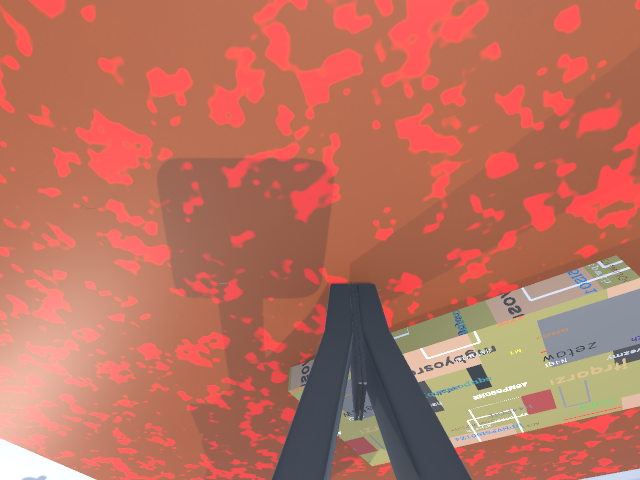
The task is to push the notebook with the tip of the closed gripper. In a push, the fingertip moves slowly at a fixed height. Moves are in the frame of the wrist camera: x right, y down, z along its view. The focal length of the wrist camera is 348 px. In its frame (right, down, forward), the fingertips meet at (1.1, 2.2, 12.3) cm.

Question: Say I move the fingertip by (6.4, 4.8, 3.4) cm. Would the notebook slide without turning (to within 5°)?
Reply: Yes
